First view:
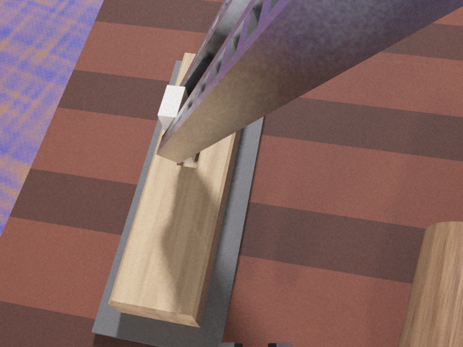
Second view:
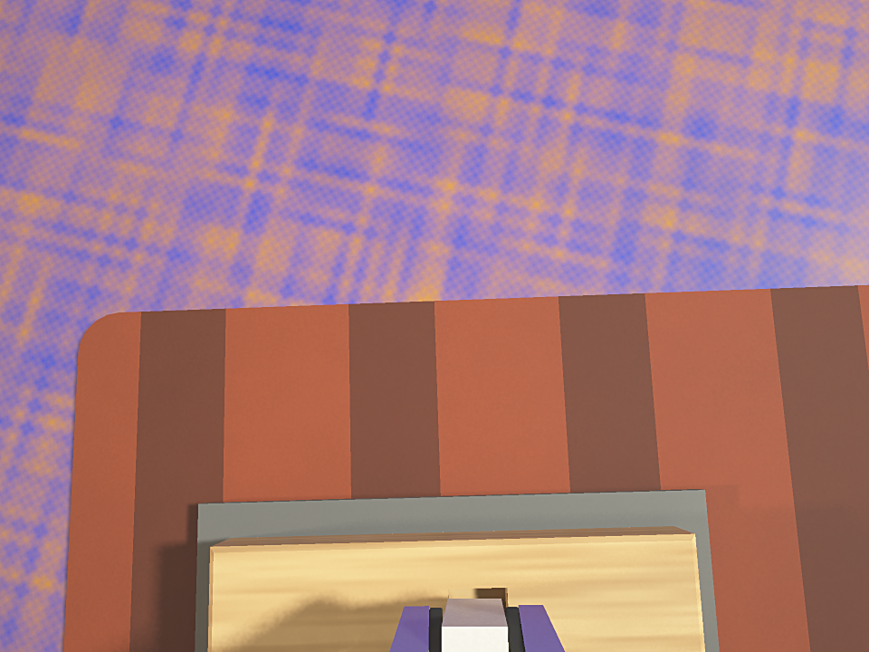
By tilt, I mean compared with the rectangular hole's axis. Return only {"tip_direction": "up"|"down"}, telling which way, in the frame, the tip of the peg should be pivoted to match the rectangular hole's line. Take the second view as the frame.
{"tip_direction": "up"}
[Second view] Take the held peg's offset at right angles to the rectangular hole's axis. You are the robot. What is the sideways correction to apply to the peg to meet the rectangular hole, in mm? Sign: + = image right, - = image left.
+0.9 mm
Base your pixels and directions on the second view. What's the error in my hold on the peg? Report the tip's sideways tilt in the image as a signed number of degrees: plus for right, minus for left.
2°
